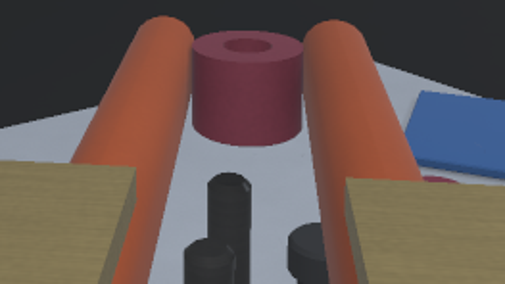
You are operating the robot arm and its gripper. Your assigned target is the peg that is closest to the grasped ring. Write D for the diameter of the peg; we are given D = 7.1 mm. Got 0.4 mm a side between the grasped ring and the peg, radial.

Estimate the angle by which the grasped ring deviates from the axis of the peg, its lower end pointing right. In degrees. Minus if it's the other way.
0.0
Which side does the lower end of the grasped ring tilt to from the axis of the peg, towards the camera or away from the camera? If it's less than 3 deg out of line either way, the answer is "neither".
neither
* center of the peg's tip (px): (229, 178)
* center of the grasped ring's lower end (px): (246, 125)
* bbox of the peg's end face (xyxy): [213, 172, 245, 185]
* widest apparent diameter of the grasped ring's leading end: 110 px
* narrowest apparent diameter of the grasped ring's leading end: 41 px
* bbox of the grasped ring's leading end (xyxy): [192, 106, 301, 147]
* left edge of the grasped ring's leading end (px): (192, 123)
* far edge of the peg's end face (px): (229, 172)
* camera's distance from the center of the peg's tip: 14.3 cm
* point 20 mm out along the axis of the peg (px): (230, 60)
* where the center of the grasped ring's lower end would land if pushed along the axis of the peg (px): (246, 176)
